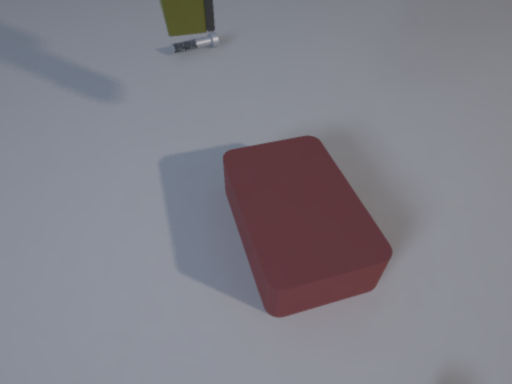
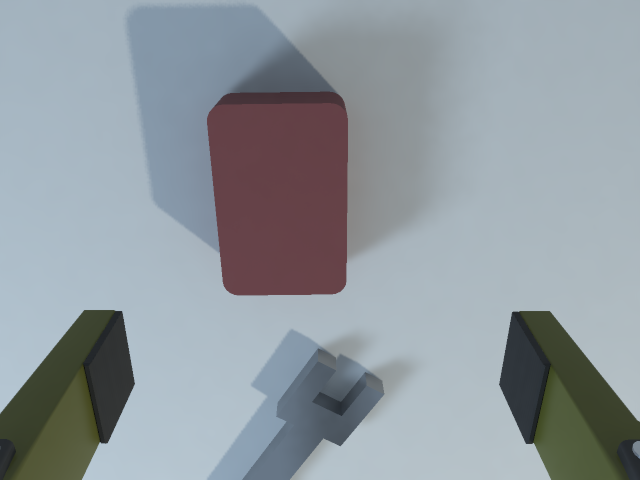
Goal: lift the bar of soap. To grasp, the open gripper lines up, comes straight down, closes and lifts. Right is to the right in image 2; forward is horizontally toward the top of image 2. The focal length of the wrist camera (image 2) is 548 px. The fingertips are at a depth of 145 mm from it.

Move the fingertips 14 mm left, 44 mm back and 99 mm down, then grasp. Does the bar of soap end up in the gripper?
No.

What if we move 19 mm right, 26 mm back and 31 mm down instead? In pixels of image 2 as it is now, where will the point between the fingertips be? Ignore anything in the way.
[373, 356]

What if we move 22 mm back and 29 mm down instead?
[317, 350]

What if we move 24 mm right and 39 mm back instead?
[400, 456]

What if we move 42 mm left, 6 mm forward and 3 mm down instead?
[157, 322]

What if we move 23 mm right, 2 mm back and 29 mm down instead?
[390, 298]

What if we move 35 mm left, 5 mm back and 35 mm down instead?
[208, 297]

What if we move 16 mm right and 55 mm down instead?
[363, 255]

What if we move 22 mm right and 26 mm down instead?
[387, 296]
